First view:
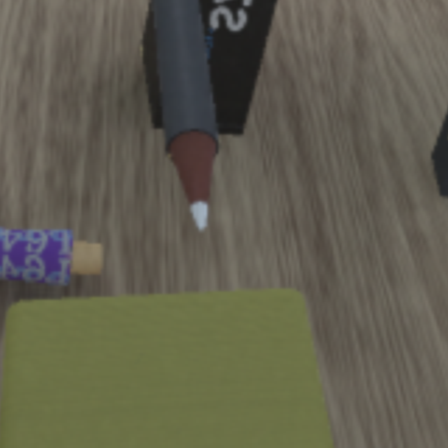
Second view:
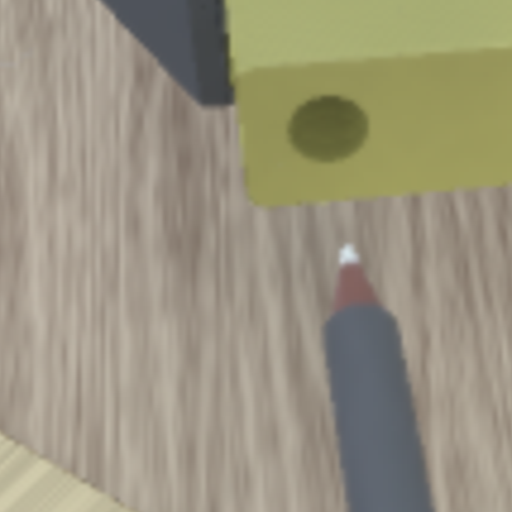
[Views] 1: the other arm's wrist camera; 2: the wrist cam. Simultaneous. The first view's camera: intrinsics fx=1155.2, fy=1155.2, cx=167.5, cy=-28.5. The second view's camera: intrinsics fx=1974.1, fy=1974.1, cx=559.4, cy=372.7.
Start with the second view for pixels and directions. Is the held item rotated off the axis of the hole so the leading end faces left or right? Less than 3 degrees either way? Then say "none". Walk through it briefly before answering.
Leading end at [346, 248]
30 mm back along its center line: [377, 430]
If it were straight, that would be at [376, 444]
The difference has a component of 2.8 px right
At about 10.54 px/mm, that's 2.8 / 10.54 = 0.3 mm
Its rear end leans asin(0.3 / 30) = 1° that way, so its leading end points left
Answer: none

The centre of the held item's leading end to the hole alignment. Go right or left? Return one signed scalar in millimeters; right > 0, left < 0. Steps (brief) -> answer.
Leading end at [346, 248], hole at [328, 129]
Gap along the axis ≈ 19.8 mm
Pushed straight in, it lands at [330, 140]
Its miss has a component of 0.2 px right
Scale that way ≈ 8.85 px/mm
Offset = 0.2 / 8.85 = 0.0 mm
Answer: 0.0

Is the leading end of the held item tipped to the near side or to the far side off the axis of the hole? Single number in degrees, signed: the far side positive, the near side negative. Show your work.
If it were straight, the held item would be seen about 39° from end-on
It's seen about 36° from end-on
Its rear end leans 39 - 36 = 3° to the near side, so its leading end points to the far side
Answer: 3

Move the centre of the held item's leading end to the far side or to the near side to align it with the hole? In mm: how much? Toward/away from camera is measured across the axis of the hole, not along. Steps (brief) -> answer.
The second view: leading end at [346, 248], hole at [328, 129]
The first view: leading end at [201, 229], hole at [217, 342]
Let g be the gap along the axis, d the offset away from the second view's camera, and s the offset to the right in the second view
s ≈ 0.0 mm
In the second view it looks 12.7 mm out along the axis: 0.58 g + 0.81 d = 12.7
In the first view it looks 14.6 mm out along the axis: 0.79 g - 0.61 d + 0.1 s = 14.6
Solving: g = 19.7 mm, d = 1.6 mm
Answer: 1.6 mm to the near side
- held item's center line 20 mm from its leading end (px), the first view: [189, 124]
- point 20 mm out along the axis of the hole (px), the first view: [202, 220]
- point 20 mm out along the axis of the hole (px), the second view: [345, 239]
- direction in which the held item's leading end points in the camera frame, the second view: [-0.18, -0.62, 0.76]
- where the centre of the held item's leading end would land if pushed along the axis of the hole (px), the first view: [215, 350]

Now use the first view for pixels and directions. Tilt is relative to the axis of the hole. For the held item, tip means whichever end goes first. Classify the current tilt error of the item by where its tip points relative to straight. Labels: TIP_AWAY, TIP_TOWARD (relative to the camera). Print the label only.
TIP_AWAY
